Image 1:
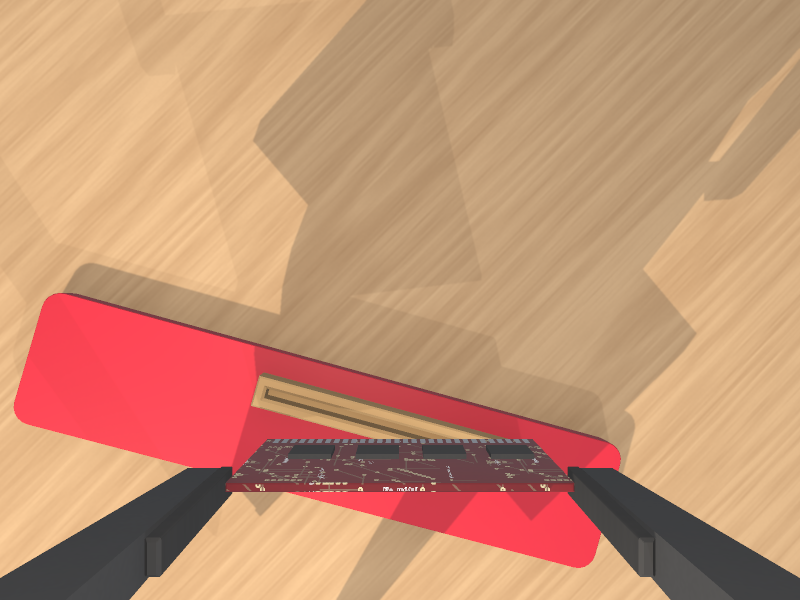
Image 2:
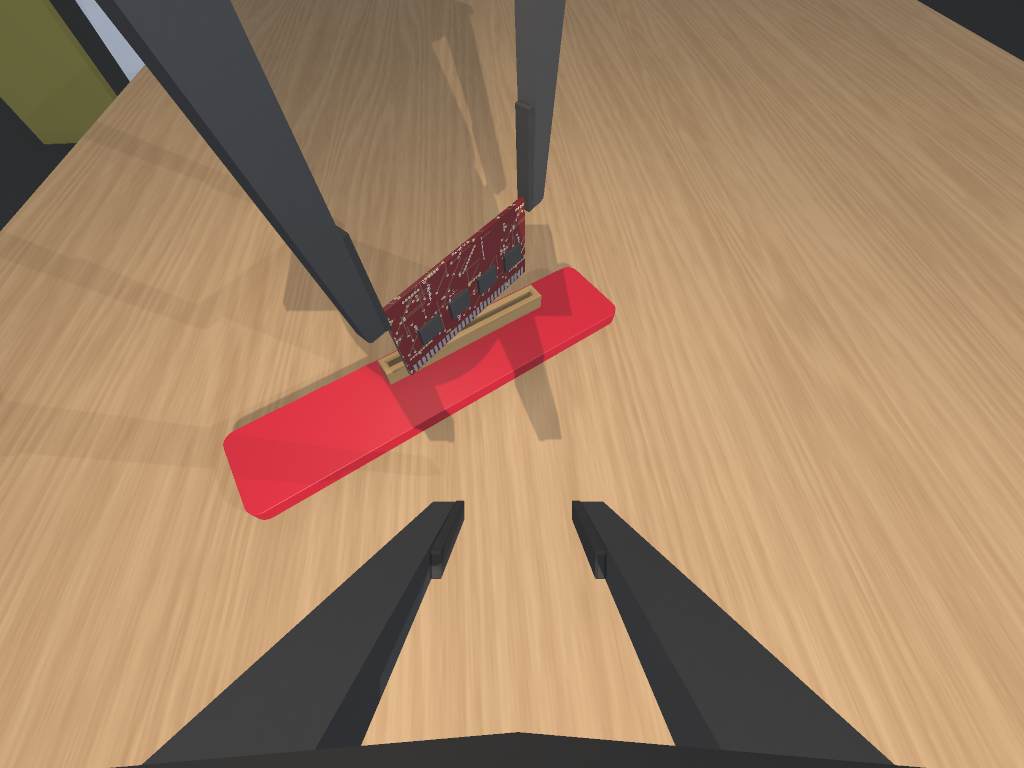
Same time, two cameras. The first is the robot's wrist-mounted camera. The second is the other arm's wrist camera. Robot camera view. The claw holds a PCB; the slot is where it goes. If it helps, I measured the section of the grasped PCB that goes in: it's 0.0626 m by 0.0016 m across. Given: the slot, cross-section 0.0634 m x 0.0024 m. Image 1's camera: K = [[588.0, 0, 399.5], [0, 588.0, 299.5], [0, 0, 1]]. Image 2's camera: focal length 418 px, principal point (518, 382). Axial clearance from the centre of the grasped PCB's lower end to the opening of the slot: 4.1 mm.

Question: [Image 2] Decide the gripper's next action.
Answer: Tilt the PCB's rear end 2° right and 2° to the far side, pivoting on its leading end. Turn it 16° clockwise, as seen from its rear end. Shift the PCB 3.0 mm left and 0.7 mm to the far side. Then guide it straight in.
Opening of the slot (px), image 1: (391, 428)
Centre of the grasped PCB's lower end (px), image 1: (399, 442)
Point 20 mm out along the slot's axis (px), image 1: (395, 448)
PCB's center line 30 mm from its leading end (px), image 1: (399, 481)
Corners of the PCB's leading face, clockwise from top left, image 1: (272, 438), (527, 438), (527, 445), (272, 445)
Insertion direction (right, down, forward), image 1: [-0.06, 0.00, 1.00]
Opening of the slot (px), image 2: (464, 325)
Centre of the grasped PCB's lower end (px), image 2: (471, 319)
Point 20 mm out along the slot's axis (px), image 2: (458, 287)
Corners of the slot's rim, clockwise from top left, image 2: (387, 361), (528, 290), (532, 294), (390, 365)
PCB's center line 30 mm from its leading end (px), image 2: (459, 258)
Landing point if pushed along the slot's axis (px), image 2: (472, 326)
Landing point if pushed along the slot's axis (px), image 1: (399, 438)
